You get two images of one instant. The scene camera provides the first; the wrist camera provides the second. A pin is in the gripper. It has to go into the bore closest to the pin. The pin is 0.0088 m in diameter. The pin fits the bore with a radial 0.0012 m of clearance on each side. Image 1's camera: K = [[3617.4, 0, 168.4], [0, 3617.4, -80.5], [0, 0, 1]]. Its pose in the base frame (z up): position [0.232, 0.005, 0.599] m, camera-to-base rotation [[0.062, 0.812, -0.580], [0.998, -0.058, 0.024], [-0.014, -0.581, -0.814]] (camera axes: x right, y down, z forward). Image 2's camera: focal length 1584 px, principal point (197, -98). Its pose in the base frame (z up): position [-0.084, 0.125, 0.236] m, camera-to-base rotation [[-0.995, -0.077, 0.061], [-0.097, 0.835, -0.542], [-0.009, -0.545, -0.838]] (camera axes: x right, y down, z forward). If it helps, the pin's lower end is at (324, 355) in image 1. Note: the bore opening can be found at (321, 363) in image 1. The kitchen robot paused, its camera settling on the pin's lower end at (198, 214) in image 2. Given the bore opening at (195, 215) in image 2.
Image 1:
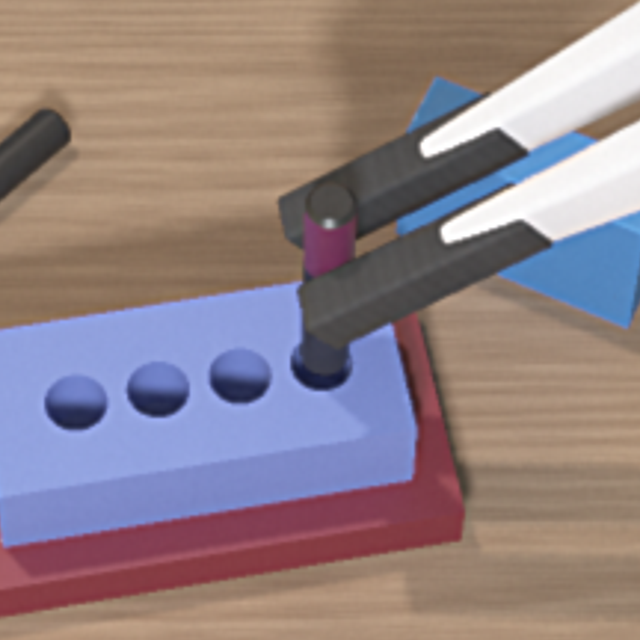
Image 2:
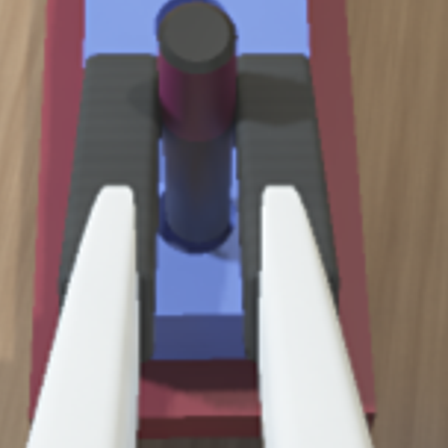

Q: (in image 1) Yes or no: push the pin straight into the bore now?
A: Yes. It's lined up and straight, so slide it straight in.
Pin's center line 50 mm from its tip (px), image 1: (331, 207)
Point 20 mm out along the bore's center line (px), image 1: (323, 307)
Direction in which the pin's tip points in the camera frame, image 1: [0.01, 0.59, 0.81]
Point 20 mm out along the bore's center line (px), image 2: (193, 155)
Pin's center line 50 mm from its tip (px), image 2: (197, 40)
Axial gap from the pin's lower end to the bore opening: 1.9 mm
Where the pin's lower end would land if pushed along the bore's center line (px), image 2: (198, 219)
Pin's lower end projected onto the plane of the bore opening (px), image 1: (324, 360)
